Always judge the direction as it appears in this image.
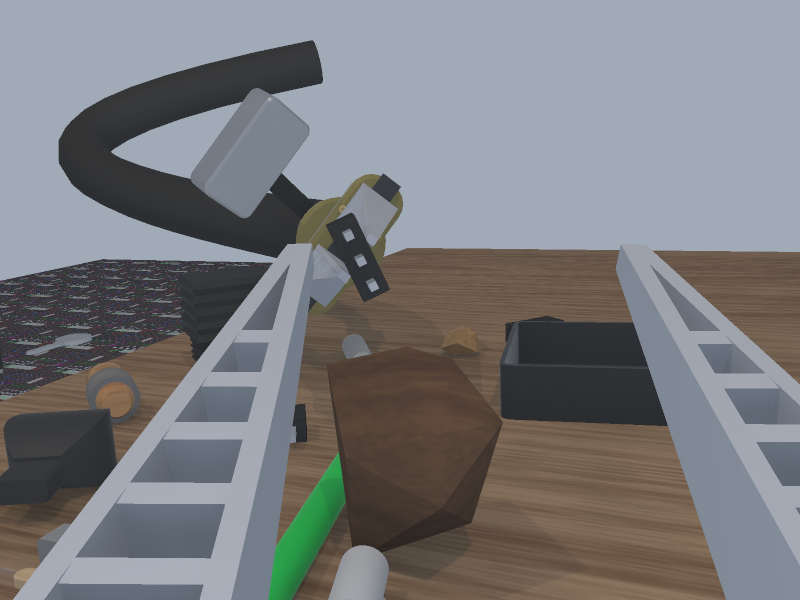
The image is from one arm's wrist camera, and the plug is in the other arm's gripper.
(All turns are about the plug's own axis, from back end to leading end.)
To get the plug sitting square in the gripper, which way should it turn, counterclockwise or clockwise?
Counterclockwise
